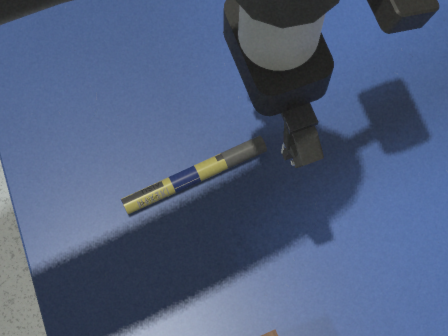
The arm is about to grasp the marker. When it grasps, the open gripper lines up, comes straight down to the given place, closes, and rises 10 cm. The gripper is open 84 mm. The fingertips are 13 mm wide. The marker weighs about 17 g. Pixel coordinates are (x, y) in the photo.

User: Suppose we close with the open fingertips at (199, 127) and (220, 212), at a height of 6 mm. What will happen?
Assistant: It's held firmly, and lifts cleanly.
